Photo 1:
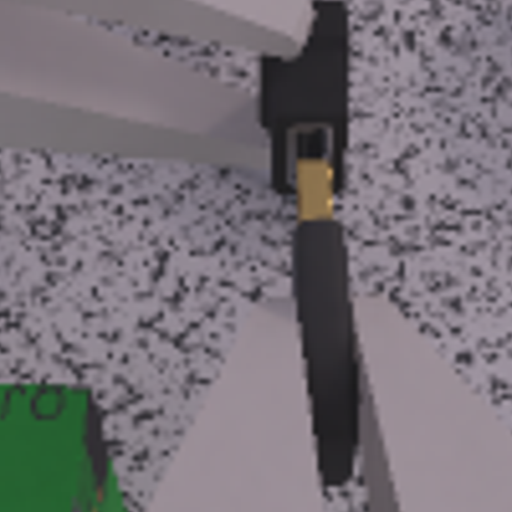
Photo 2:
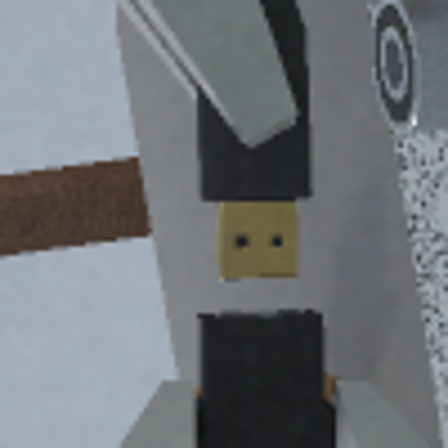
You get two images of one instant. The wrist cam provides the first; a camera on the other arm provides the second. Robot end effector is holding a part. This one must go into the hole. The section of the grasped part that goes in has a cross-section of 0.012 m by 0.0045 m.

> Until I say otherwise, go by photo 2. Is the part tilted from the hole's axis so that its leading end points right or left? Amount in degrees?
0°
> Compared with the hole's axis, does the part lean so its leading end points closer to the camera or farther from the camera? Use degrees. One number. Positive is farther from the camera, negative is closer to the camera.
0
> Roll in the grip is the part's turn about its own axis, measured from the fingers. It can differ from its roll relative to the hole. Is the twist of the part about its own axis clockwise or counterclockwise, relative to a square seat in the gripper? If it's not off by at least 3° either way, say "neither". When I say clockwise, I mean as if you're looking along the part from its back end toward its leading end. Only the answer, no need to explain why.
neither
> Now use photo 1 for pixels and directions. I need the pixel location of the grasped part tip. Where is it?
[312, 186]
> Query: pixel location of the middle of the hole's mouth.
[309, 156]
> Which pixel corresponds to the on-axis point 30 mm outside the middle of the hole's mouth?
[322, 328]
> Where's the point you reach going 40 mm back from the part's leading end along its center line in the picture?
[329, 432]
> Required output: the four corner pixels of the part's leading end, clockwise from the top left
[297, 160], [329, 159], [325, 210], [295, 211]
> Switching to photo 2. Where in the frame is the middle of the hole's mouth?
[259, 313]
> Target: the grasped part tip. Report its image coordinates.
[258, 277]
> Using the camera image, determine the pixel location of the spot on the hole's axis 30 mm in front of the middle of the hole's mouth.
[253, 121]
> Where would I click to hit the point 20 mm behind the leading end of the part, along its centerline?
[254, 148]
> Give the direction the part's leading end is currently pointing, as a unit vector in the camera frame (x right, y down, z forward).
[0.03, 1.00, 0.08]
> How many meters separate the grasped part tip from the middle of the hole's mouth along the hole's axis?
0.0057 m
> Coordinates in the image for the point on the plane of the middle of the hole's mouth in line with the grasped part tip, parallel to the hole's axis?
[259, 313]
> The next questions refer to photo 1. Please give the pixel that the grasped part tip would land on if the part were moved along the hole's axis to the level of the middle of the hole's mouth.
[309, 156]
